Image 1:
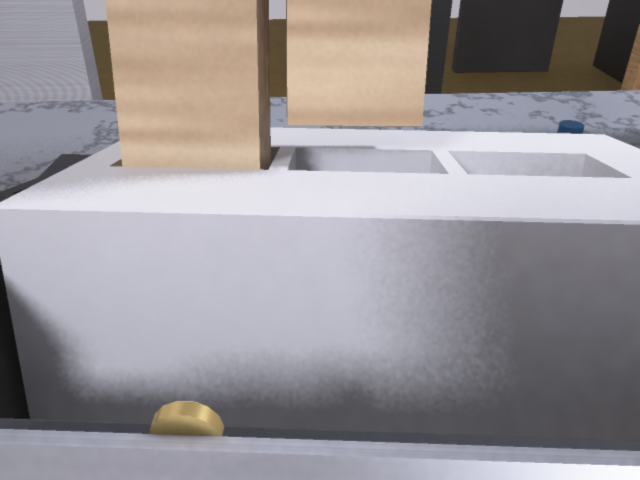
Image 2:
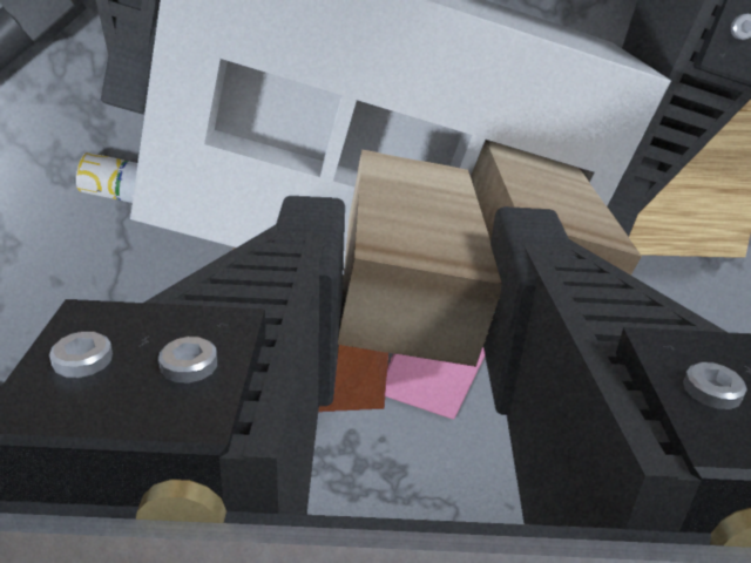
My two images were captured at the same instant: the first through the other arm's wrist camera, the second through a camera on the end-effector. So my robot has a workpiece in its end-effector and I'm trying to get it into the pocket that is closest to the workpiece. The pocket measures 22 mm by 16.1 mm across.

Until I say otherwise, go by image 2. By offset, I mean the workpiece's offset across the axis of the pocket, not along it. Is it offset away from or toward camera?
Away
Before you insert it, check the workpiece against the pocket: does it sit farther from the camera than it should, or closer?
Farther
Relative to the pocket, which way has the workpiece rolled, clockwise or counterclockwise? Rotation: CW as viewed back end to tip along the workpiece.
counterclockwise
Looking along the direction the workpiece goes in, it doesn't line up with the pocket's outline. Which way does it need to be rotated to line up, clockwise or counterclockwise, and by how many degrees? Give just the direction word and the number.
clockwise 5.8
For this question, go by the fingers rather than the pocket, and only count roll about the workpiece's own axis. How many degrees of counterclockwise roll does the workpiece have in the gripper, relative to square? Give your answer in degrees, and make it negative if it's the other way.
-8.2
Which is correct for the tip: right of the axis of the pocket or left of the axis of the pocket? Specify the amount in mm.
0.5 mm right
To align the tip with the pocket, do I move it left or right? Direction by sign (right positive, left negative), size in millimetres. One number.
-0.5
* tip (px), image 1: (350, 119)
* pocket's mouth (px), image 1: (365, 159)
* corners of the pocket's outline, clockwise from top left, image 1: (295, 147), (431, 150), (449, 173), (286, 170)
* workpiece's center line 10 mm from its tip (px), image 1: (352, 50)
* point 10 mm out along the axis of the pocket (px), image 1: (368, 90)
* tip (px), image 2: (407, 193)
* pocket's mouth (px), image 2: (401, 158)
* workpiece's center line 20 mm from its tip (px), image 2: (411, 242)
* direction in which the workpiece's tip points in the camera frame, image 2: [0.00, -0.49, 0.87]
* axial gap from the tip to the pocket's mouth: 5.3 mm
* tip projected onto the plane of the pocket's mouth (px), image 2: (406, 183)
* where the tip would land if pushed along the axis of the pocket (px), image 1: (348, 153)
